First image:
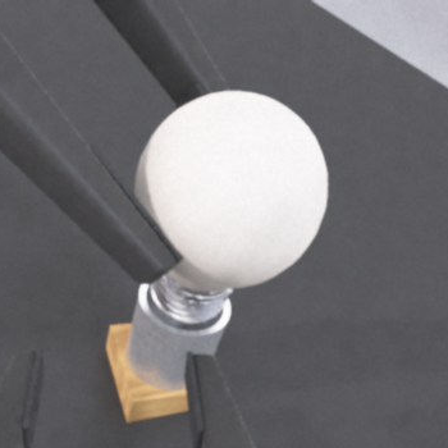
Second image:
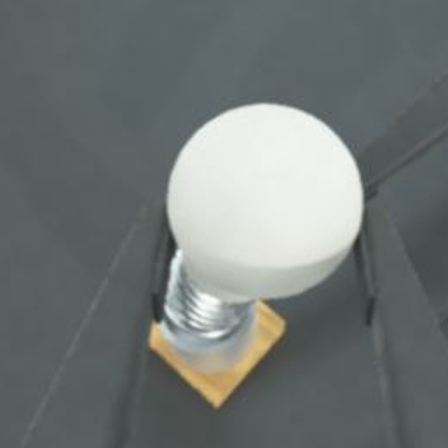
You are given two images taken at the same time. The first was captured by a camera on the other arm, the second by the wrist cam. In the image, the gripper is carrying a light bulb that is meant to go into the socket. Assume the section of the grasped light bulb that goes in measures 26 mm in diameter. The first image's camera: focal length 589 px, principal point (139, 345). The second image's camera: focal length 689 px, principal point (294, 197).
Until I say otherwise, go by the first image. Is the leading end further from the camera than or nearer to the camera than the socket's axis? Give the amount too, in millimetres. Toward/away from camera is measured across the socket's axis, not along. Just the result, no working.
Further, 0.3 mm

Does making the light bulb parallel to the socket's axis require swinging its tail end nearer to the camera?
No

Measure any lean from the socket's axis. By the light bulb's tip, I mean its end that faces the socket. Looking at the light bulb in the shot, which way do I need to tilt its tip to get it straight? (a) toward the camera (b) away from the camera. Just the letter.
a
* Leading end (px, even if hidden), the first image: (188, 289)
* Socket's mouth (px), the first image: (185, 300)
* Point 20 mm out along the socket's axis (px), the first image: (199, 255)
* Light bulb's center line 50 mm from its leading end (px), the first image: (224, 204)
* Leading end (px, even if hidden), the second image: (203, 298)
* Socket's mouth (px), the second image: (205, 302)
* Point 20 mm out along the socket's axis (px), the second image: (199, 282)
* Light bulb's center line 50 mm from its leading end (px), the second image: (259, 211)
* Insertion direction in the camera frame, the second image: [-0.04, 0.42, 0.91]
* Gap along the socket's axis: 5.2 mm
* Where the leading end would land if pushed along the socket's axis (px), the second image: (204, 303)
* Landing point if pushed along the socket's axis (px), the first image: (184, 300)
